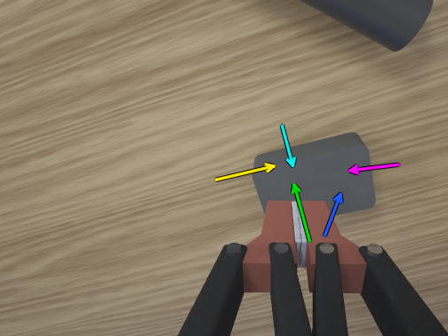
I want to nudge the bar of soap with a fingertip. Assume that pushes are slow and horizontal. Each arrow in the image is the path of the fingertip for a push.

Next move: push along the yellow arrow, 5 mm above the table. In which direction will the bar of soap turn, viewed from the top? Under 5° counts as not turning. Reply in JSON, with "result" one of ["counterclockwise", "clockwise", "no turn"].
{"result": "clockwise"}
